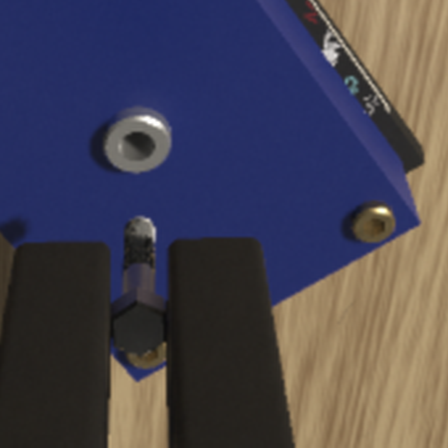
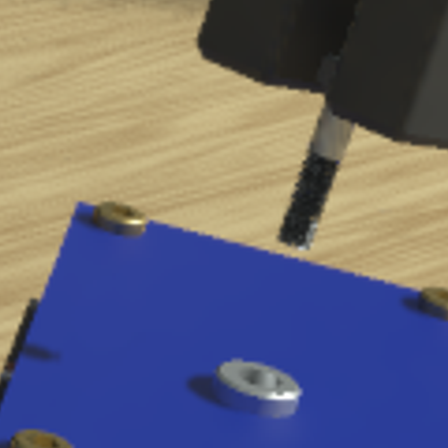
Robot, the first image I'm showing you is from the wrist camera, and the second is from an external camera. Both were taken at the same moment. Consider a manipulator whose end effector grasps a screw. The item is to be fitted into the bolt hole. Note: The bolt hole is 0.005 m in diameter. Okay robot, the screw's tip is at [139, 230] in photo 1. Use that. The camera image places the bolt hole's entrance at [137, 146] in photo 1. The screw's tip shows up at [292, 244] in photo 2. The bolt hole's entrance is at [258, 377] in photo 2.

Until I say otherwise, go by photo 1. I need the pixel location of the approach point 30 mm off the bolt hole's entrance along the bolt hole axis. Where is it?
[140, 313]
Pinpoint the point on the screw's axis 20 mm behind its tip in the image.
[138, 330]
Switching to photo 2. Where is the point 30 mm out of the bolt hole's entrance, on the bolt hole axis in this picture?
[330, 117]
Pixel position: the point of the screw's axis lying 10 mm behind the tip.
[324, 155]
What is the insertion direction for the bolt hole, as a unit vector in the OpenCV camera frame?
[-0.22, 0.90, 0.37]
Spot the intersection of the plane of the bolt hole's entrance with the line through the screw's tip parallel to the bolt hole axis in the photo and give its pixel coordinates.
[255, 378]
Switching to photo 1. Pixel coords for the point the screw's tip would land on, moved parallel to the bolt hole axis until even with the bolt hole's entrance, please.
[137, 150]
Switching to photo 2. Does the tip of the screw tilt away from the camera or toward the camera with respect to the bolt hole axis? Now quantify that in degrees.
toward, 9.3°
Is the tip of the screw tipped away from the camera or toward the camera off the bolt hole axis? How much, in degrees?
toward, 9.3°
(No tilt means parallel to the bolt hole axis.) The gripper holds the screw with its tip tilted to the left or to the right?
The tip is tilted to the left.
